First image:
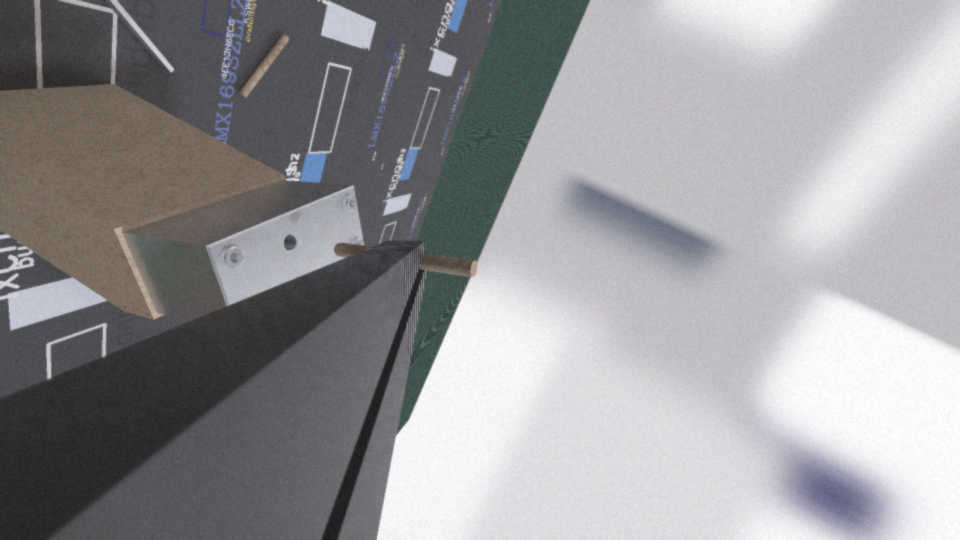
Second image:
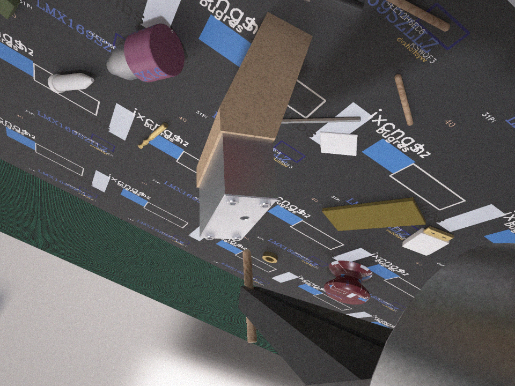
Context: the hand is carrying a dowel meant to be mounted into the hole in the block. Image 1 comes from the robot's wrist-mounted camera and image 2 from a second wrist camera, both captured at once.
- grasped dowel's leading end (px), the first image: (335,248)
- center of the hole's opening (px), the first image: (290,242)
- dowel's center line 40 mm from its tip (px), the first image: (446,264)
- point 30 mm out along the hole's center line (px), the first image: (363,253)
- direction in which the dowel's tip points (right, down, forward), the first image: [-0.92, -0.13, 0.36]
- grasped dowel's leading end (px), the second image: (246,249)
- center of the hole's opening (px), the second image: (244,218)
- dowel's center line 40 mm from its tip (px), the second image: (251,324)
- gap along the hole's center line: 19 mm
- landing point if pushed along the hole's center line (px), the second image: (244,218)
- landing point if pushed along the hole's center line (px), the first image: (291,242)
